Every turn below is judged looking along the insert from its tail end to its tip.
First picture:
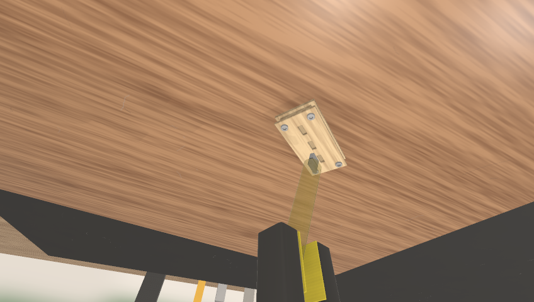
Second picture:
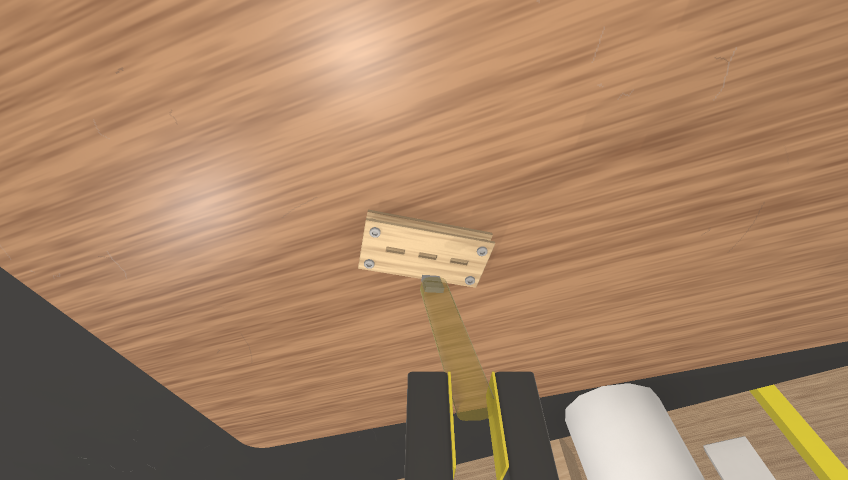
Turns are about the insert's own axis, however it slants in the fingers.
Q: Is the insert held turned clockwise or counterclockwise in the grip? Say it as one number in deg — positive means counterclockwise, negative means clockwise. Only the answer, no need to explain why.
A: -11
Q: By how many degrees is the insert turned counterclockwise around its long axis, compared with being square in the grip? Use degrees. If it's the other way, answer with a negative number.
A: -11
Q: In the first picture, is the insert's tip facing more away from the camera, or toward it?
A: away
